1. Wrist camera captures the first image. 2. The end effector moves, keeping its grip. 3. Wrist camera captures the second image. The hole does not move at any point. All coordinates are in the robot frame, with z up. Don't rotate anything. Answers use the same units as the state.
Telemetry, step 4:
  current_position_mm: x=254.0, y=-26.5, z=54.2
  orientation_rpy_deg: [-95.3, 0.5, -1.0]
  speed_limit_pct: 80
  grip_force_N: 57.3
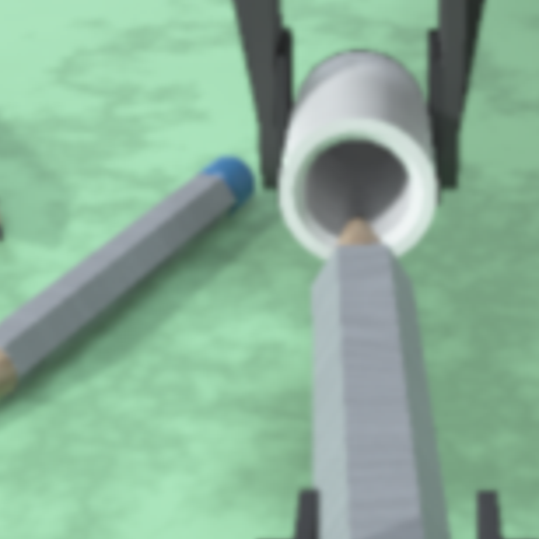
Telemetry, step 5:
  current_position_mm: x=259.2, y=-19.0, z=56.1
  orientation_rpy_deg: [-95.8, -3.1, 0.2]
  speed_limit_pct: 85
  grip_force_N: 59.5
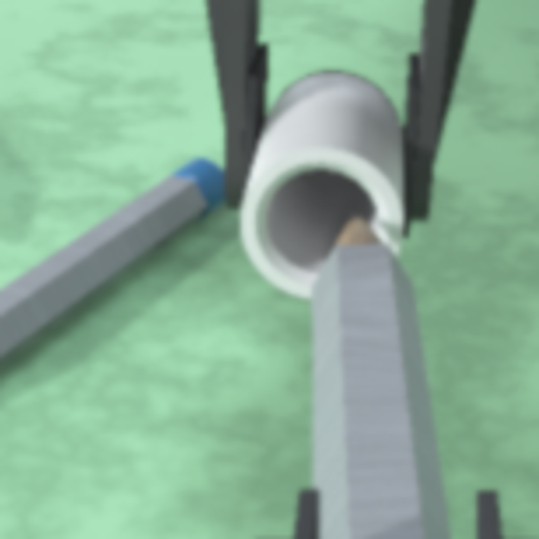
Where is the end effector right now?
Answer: x=259.2, y=-19.0, z=56.1
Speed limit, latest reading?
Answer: 85%
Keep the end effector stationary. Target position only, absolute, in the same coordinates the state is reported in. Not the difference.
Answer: x=259.2, y=-19.0, z=56.1
